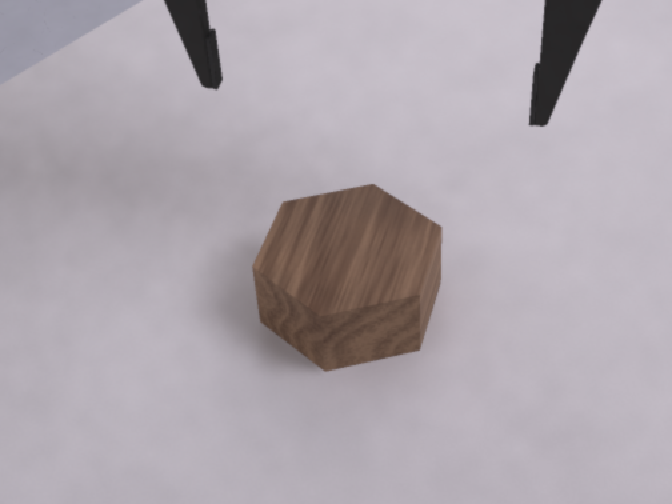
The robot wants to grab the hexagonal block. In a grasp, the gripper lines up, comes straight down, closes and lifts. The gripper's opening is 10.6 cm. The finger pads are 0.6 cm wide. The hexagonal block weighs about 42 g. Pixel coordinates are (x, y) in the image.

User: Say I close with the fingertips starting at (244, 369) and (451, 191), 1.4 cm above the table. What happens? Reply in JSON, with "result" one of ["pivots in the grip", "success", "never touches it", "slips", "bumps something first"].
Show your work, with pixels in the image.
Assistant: Way in: clear.
The fingers overlap it by 1.3 cm from their tips.
Width at the pads: 5.5 cm
Once gripped, the pads press on it about 5° from head-on.
Weight: about 42 g
Center of mass: (350, 274), 0.2 cm horizontally from the middle of where it's gripped
The pads can hold that.
Answer: {"result": "success"}
